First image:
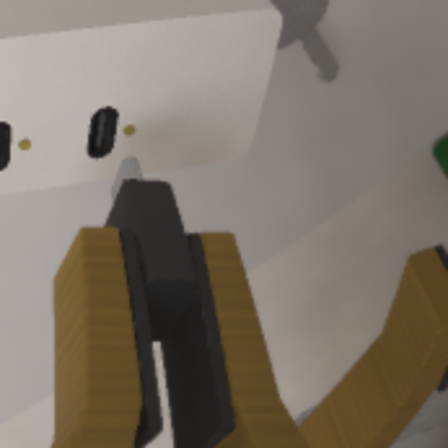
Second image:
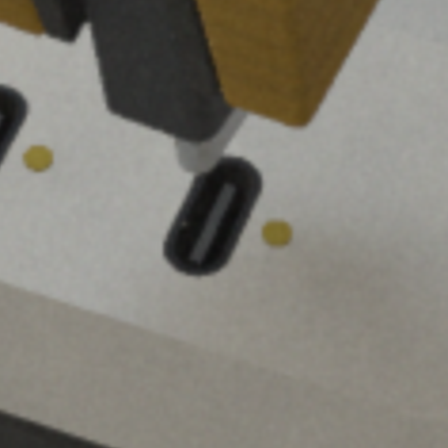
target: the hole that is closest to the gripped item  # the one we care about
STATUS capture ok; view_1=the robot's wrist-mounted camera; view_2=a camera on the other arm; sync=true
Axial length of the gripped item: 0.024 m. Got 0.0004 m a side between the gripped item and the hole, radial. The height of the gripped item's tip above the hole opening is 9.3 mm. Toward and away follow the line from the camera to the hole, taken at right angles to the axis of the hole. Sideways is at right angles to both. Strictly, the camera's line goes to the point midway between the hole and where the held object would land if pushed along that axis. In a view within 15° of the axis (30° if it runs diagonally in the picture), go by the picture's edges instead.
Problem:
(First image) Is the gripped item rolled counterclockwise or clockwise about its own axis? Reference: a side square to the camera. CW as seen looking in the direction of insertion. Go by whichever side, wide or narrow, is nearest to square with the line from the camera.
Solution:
Clockwise
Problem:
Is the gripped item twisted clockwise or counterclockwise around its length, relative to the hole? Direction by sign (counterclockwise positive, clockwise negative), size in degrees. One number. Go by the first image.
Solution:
-8
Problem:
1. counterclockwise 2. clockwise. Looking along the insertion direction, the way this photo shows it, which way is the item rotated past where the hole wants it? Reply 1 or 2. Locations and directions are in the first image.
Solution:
2
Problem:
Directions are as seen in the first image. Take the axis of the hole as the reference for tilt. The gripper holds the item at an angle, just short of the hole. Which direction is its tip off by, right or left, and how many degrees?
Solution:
Right, 7 degrees
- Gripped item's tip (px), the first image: (123,175)
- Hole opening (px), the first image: (102,133)
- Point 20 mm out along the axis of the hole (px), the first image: (146,228)
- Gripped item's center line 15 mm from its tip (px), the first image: (144,256)
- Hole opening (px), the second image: (213,215)
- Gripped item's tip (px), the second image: (220,127)
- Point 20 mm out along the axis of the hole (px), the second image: (222,8)
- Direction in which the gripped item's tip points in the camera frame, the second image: [0.11, 0.61, 0.78]
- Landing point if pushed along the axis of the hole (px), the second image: (216,217)
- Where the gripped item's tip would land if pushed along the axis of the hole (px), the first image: (103,133)
